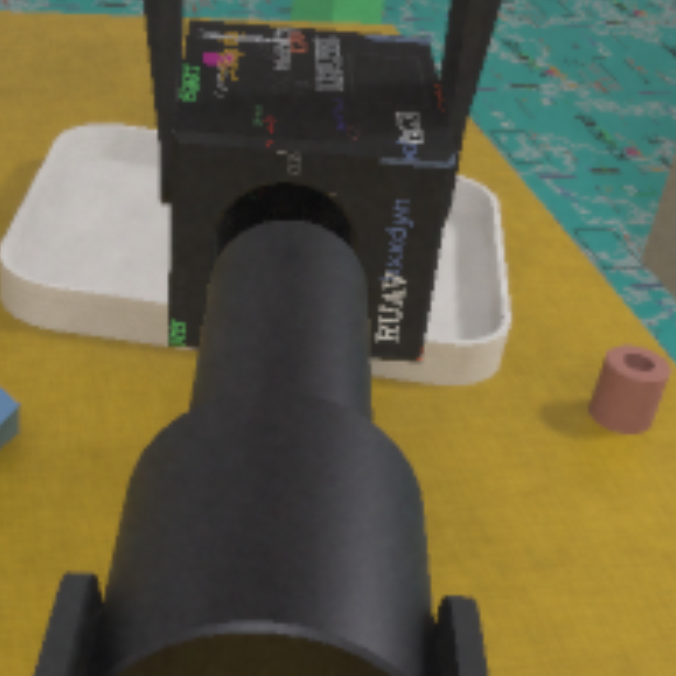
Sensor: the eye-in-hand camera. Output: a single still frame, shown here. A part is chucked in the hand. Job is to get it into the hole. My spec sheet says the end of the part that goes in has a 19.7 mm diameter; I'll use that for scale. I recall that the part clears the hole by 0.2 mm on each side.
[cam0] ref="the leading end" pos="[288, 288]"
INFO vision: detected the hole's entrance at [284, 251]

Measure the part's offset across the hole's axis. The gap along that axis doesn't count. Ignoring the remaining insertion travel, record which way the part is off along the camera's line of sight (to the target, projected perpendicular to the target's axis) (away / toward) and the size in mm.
Toward, 7.2 mm

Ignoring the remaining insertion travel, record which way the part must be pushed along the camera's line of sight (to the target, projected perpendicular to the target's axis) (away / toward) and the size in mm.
Away, 7.2 mm

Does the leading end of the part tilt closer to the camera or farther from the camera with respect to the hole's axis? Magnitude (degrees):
Farther, 2 degrees

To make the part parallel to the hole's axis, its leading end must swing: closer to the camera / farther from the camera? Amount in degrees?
Closer, 2 degrees

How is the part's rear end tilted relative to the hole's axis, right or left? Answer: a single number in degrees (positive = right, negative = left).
-2

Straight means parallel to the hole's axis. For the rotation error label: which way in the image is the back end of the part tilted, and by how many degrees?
Left, 2°
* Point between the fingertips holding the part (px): [267, 623]
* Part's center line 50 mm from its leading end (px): [273, 526]
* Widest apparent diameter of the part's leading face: 125 px
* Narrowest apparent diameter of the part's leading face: 114 px
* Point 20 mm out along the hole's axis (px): [284, 322]
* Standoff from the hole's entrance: 24.2 mm
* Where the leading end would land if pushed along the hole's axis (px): [287, 203]
